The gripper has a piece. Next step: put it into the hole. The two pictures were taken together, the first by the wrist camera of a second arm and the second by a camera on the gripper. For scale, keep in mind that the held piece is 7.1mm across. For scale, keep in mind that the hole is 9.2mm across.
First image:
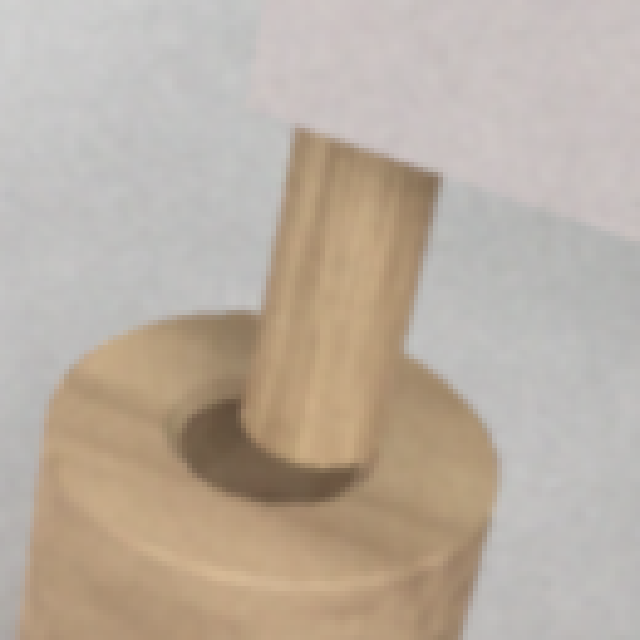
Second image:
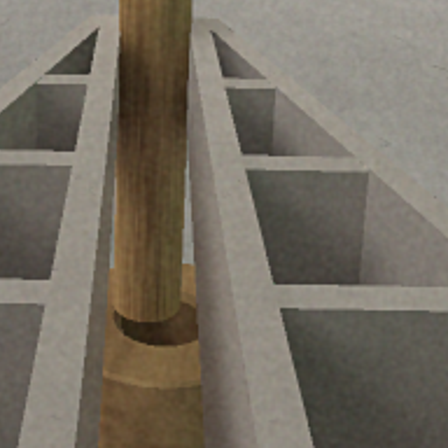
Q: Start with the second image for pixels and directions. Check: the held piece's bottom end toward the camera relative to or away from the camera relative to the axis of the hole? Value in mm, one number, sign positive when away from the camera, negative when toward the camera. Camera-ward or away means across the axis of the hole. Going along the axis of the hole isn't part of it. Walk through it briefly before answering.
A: The second image: leading end at (147, 302), hole at (163, 316)
The first image: leading end at (313, 422), hole at (272, 438)
Let g be the gap along the axis, d the offset away from the second image's camera, and s the offset to the right in the second image
s ≈ -1.8 mm
In the second image it looks 1.3 mm out along the axis: 0.83 g + 0.55 d = 1.3
In the first image it looks 1.8 mm across the axis (right is positive): -1.0 d = 1.8
Solving: g = 2.8 mm, d = -1.8 mm
Final answer: -1.8
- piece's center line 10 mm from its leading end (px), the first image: (347, 255)
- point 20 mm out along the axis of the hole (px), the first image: (338, 98)
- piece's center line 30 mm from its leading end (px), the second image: (155, 30)
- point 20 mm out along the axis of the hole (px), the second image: (169, 144)
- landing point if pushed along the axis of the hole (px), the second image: (146, 325)
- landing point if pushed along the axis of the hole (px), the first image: (304, 466)
